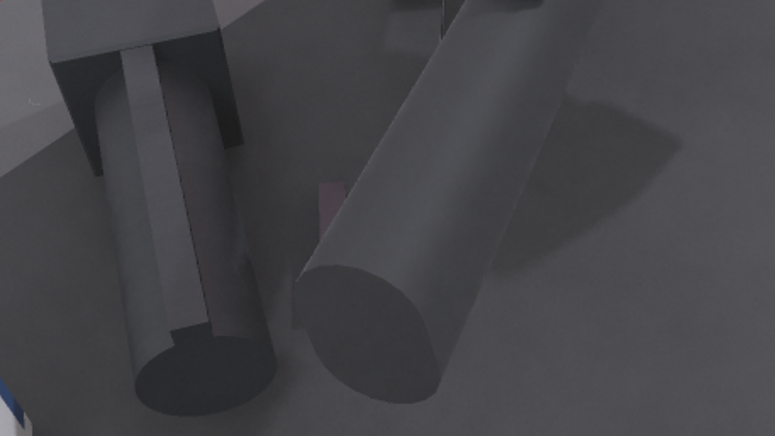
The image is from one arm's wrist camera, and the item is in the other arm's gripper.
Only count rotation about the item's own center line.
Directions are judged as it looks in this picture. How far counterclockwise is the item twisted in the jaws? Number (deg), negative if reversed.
17
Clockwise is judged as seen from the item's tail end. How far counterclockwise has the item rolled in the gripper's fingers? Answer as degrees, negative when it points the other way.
-17
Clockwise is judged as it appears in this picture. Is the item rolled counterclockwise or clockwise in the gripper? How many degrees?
Counterclockwise, 17°
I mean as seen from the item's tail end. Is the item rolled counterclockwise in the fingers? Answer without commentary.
No
